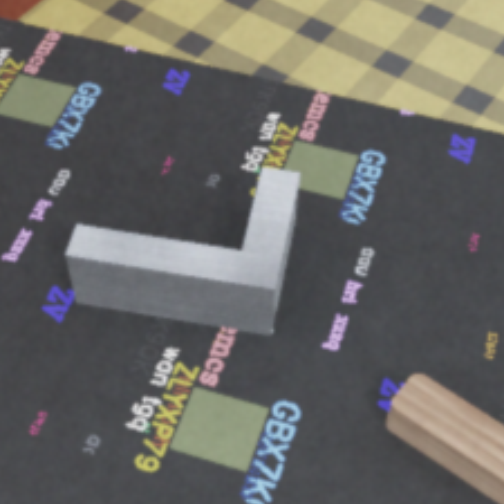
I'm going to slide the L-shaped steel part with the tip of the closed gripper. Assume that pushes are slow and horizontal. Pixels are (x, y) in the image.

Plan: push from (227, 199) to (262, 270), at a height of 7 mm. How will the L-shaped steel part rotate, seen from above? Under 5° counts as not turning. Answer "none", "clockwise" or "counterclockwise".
clockwise

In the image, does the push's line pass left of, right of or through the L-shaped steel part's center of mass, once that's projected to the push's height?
Right of it

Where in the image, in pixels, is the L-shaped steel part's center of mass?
(209, 264)

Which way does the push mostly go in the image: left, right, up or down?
down
